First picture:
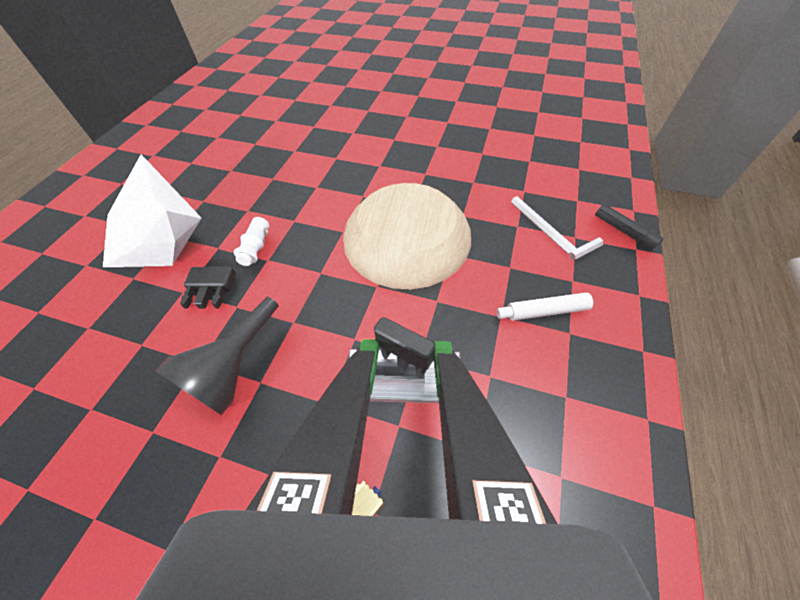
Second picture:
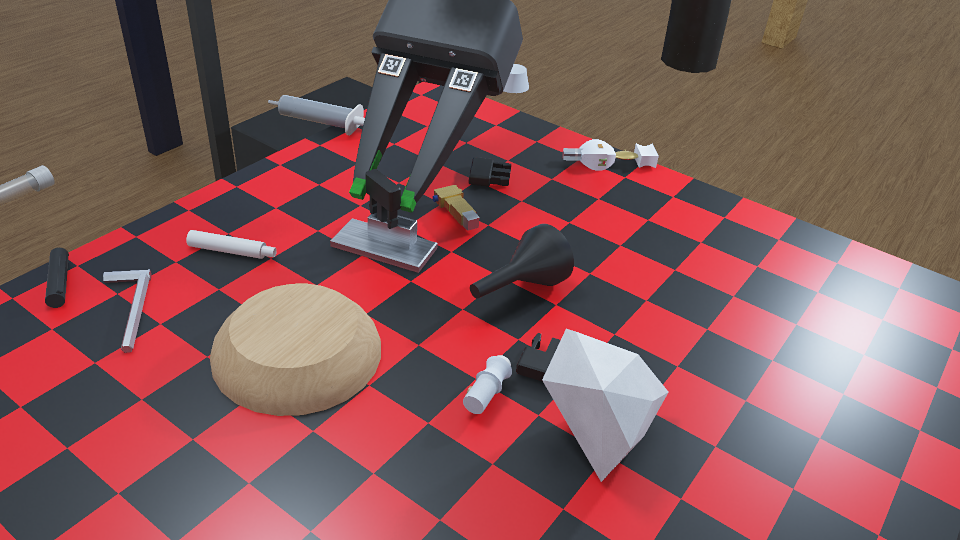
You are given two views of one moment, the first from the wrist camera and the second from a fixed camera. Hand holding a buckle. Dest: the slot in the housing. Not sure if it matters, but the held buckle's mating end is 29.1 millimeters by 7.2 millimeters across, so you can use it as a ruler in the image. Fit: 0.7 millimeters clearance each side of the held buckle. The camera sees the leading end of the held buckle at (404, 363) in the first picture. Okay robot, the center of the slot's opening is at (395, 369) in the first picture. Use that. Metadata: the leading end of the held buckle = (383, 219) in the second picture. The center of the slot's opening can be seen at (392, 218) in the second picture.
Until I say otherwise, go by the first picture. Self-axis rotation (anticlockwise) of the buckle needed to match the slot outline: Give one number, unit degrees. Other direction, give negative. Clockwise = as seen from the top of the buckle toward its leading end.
29

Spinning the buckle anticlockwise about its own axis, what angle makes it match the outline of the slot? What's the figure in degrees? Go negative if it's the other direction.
29

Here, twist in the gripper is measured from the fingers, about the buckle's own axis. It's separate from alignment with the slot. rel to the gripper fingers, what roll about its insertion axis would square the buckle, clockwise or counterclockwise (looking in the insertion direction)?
counterclockwise

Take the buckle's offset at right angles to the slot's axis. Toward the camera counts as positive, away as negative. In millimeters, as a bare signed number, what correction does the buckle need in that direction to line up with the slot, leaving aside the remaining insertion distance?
3.1

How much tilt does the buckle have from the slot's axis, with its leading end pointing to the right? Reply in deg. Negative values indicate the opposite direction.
0

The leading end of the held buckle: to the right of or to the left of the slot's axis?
right
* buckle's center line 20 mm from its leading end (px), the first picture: (404, 348)
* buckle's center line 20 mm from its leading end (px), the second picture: (383, 196)
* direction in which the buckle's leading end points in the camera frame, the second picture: [-0.06, 0.79, 0.61]
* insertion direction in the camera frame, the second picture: [-0.06, 0.79, 0.61]
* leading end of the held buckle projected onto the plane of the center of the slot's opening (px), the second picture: (383, 219)
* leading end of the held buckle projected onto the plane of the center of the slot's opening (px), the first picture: (404, 363)
